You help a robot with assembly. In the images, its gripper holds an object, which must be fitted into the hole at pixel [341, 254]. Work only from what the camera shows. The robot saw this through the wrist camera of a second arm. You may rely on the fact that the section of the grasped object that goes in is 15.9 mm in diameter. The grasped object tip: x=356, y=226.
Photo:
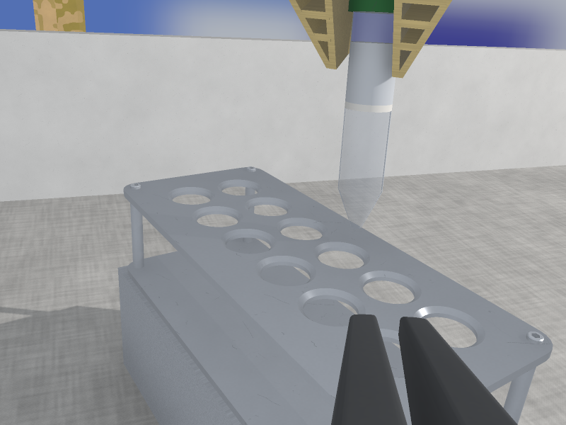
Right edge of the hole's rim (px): x=365, y=258
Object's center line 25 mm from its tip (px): x=362, y=160
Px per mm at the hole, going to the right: 2.9
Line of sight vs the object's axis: 70°
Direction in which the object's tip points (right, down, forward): [-0.05, 0.94, 0.33]
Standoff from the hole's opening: 6.0 mm
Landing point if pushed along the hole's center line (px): x=354, y=240

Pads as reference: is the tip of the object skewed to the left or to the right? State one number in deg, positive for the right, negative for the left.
3

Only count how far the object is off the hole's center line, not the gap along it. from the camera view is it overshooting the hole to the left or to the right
to the right

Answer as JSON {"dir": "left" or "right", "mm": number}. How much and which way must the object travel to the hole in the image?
{"dir": "left", "mm": 3.9}

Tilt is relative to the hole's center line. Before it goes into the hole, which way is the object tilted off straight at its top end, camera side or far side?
Far side

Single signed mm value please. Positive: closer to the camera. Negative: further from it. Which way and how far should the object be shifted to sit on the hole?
12.5

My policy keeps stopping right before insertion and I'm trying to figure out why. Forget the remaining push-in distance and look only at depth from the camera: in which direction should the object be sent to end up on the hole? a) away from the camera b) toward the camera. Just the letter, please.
b
